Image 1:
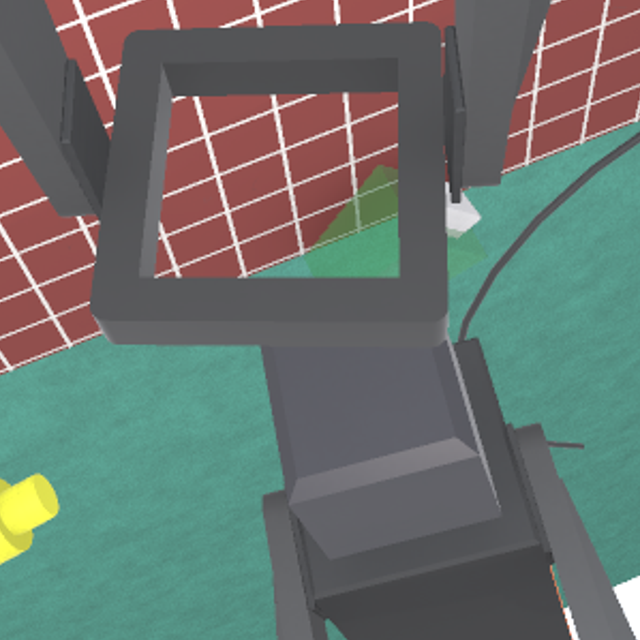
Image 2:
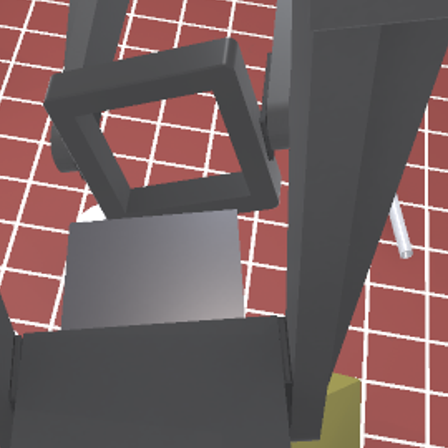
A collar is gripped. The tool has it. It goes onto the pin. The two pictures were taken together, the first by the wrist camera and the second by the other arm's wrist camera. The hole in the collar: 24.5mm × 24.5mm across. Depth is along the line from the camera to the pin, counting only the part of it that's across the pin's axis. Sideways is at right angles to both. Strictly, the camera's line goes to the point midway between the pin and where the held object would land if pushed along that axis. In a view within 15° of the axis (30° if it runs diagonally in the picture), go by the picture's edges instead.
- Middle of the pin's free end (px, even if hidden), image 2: (160, 266)
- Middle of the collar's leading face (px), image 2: (165, 157)
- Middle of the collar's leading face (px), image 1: (279, 194)

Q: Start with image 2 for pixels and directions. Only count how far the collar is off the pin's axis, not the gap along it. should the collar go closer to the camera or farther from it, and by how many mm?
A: closer to the camera, 6.1 mm

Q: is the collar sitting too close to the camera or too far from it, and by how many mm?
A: too far from the camera, 6.1 mm
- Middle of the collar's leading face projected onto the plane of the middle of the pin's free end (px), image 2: (166, 295)
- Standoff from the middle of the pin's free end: 3.36 cm

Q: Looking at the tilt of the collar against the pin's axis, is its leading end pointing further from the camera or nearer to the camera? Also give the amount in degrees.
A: 8 deg further
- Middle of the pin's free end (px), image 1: (358, 385)
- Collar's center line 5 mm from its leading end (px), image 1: (274, 170)
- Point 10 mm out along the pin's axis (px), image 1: (340, 348)
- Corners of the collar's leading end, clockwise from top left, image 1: (137, 64), (440, 56), (448, 349), (102, 345)
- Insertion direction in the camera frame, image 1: [0.29, 0.56, 0.77]

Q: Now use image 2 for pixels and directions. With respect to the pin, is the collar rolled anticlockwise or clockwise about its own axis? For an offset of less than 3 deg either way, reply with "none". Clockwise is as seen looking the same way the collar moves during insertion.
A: Clockwise

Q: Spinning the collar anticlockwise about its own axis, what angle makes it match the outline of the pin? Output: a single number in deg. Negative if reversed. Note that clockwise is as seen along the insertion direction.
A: 13

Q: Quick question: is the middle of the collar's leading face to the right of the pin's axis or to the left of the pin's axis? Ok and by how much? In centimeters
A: 0.09 cm right

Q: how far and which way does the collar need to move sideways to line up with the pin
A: 0.9 mm left

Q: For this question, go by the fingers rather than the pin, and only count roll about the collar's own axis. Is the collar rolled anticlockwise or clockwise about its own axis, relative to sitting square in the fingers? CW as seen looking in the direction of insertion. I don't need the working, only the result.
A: Clockwise
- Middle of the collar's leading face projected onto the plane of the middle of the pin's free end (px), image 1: (351, 340)
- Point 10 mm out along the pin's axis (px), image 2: (160, 221)
